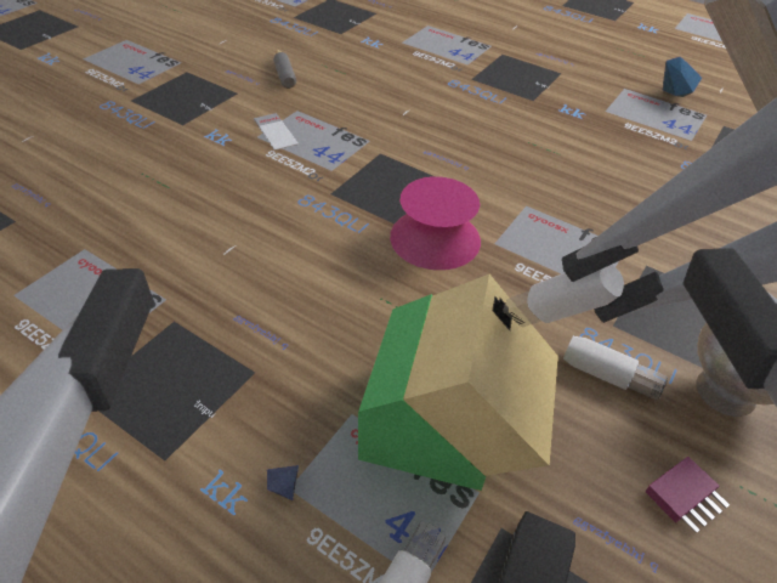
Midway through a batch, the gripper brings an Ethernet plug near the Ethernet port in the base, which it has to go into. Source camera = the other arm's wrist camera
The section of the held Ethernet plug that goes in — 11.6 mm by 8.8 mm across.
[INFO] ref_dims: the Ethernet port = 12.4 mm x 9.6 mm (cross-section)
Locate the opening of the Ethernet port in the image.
(502, 313)

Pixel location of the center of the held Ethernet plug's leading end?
(514, 313)

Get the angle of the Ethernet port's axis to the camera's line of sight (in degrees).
63

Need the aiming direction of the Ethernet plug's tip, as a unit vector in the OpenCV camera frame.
[-0.54, 0.28, 0.79]

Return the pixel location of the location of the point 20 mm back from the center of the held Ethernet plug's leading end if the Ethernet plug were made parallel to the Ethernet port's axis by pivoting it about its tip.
(558, 298)

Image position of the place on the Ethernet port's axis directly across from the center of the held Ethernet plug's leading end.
(509, 311)

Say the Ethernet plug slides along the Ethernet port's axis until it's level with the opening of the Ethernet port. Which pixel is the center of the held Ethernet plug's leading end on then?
(506, 315)

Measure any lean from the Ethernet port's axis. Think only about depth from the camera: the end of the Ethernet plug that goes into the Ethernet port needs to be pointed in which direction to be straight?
Toward the camera

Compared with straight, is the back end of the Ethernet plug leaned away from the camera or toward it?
Toward the camera

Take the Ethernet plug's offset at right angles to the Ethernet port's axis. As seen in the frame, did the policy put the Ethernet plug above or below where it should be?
Below

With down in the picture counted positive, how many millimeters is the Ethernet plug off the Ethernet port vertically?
1 mm
